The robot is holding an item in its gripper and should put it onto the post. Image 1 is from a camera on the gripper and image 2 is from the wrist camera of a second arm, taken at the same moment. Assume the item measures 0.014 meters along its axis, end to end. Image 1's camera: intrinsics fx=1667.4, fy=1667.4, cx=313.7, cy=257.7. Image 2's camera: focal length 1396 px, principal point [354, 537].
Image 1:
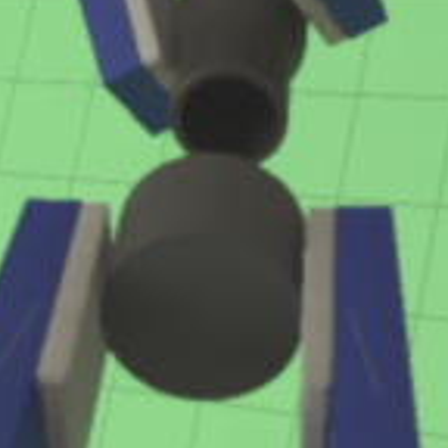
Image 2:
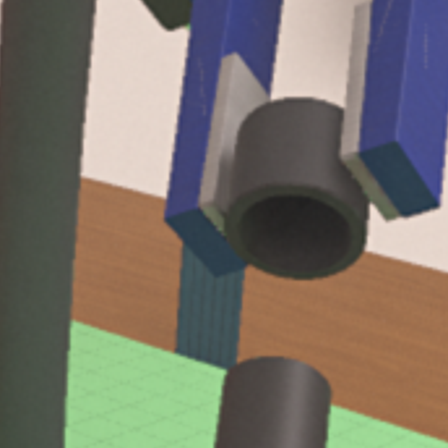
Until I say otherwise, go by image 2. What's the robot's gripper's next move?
It's lined up and straight, so slide it straight on.
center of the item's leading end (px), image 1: [213, 234]
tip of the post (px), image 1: [228, 120]
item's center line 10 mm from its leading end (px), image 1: [205, 294]
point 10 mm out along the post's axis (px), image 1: [222, 167]
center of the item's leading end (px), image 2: [295, 234]
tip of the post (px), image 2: [277, 387]
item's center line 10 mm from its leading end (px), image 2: [302, 173]
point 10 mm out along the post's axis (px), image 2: [285, 317]
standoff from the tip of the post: 22.7 mm
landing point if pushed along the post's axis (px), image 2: [277, 387]
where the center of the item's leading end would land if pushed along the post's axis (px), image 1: [228, 120]
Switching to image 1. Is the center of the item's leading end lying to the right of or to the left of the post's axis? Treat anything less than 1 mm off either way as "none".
none
